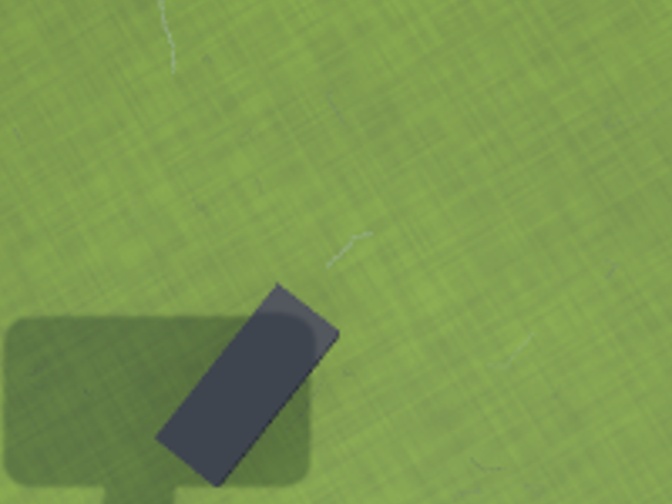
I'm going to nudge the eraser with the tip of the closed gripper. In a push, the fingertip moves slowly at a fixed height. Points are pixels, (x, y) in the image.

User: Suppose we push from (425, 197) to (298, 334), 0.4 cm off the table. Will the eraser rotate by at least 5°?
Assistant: No.
